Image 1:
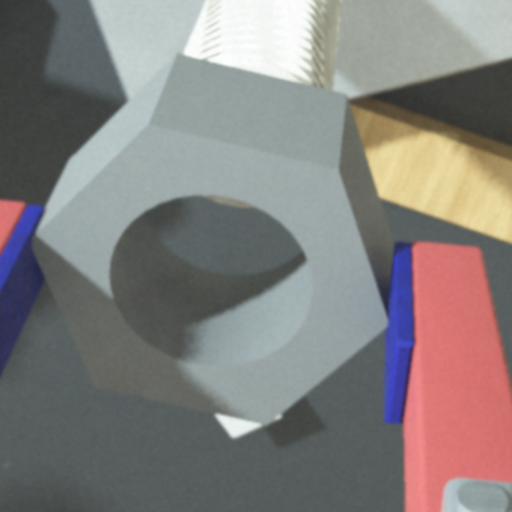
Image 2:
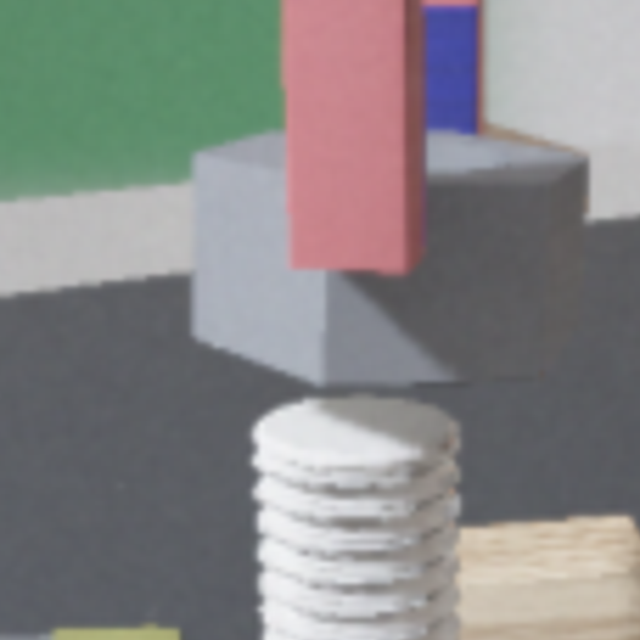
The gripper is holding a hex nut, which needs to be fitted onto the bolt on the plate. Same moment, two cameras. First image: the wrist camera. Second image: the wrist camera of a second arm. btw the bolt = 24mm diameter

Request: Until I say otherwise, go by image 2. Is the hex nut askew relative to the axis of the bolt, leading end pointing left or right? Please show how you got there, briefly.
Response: Leading end at (392, 335)
10 mm back along its center line: (395, 247)
If it were straight, that would be at (391, 247)
The difference has a component of 3.8 px right
At about 9.06 px/mm, that's 3.8 / 9.06 = 0.4 mm
Its back end leans asin(0.4 / 10) = 2° that way, so its leading end points left
Answer: left
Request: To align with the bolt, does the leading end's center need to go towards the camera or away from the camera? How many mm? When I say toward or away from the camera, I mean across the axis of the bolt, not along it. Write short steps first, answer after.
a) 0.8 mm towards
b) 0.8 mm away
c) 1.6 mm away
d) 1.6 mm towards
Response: Image 2: leading end at (392, 335), bolt at (356, 423)
Image 1: leading end at (232, 198), bolt at (243, 136)
Let g be the gap along the axis, d the offset away from image 2's camera, and s the offset to the right in image 2
s ≈ 4.2 mm
In image 2 it looks 9.8 mm out along the axis: 0.96 g + 0.3 d = 9.8
In image 1 it looks 0.6 mm across the axis (right is positive): 0.95 d + 0.32 s = 0.6
Solving: g = 10.5 mm, d = -0.8 mm
Answer: b
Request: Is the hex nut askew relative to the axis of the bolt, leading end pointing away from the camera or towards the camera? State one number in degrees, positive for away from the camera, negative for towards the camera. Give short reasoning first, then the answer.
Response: If it were straight, the hex nut would be seen about 76° from end-on
It's seen about 75° from end-on
Its back end leans 76 - 75 = 1° towards the camera, so its leading end points away from the camera
Answer: 1
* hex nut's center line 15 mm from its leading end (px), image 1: (217, 259)
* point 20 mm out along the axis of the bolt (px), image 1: (226, 203)
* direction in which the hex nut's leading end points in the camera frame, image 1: [0.04, -0.43, 0.90]
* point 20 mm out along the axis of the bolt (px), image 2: (353, 250)
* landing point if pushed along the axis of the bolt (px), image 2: (393, 425)
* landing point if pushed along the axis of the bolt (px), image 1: (240, 163)
